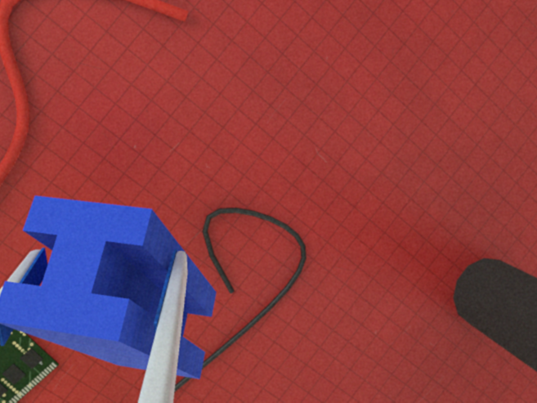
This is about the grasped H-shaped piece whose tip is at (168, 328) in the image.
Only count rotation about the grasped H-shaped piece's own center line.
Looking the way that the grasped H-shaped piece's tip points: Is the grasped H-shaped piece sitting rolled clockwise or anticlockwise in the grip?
clockwise
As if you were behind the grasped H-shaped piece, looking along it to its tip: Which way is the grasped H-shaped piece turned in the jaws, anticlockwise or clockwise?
clockwise
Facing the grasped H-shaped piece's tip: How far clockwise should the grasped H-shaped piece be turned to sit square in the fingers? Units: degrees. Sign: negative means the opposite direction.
+8
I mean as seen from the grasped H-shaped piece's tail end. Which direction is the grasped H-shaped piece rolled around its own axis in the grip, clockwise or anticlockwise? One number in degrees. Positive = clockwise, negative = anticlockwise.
+8
